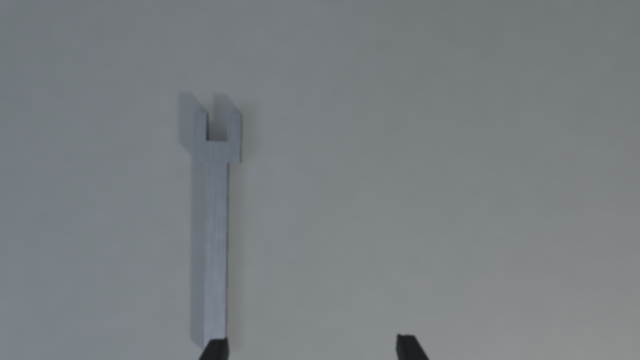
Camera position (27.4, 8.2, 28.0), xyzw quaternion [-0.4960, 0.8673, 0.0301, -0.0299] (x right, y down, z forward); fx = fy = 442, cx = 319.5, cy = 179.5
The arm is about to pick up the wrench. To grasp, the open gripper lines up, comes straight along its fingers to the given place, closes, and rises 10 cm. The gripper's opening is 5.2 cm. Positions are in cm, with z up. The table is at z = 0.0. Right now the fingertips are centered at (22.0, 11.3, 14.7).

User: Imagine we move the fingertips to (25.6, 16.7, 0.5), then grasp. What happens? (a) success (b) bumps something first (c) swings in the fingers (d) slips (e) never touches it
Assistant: a

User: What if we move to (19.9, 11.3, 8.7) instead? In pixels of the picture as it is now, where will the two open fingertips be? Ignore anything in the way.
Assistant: (278, 323) and (393, 320)

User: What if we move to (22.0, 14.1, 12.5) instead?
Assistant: (173, 355) and (316, 352)

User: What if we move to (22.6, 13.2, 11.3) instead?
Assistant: (194, 316) and (328, 314)

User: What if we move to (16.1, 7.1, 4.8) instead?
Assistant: (385, 313) and (480, 311)

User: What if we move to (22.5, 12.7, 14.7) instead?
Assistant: (179, 353) and (346, 350)

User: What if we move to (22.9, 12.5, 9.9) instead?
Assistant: (213, 289) and (337, 287)

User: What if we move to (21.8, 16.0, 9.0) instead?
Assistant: (164, 341) and (281, 339)
